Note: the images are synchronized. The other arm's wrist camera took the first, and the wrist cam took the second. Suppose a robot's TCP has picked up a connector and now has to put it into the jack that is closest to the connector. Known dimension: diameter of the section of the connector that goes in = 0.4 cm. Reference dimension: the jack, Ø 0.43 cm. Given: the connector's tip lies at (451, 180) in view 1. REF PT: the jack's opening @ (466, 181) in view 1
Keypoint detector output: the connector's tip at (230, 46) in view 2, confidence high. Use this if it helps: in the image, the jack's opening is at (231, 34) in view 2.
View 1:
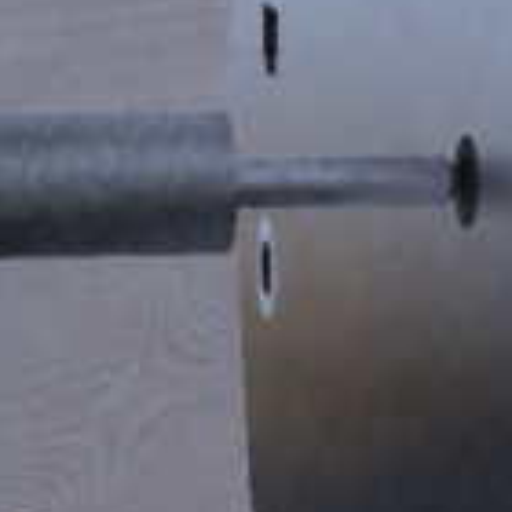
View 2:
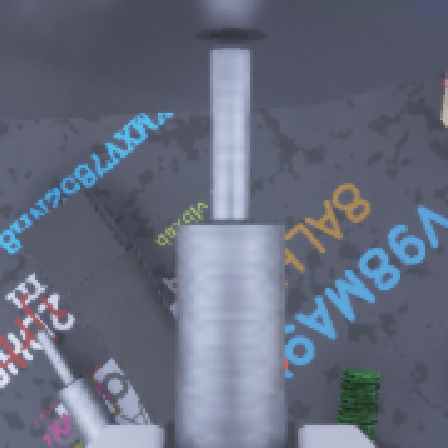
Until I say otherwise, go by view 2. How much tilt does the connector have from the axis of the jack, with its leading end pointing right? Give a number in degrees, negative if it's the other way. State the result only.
0
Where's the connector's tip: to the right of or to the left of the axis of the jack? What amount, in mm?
0 mm
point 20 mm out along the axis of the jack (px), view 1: (216, 184)
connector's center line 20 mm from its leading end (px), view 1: (199, 183)
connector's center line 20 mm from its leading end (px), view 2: (230, 245)
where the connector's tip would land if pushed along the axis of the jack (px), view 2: (230, 34)
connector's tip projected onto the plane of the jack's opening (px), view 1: (466, 180)
